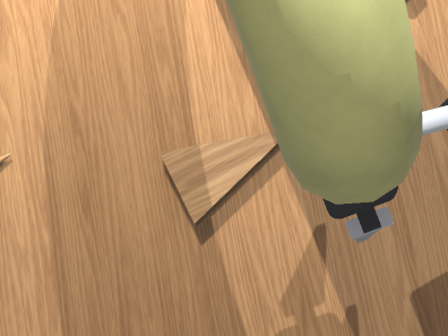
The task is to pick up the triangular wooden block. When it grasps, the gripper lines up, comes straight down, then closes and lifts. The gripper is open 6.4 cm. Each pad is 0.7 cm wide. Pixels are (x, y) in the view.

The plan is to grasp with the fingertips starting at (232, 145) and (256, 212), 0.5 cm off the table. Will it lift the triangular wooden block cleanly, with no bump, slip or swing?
No
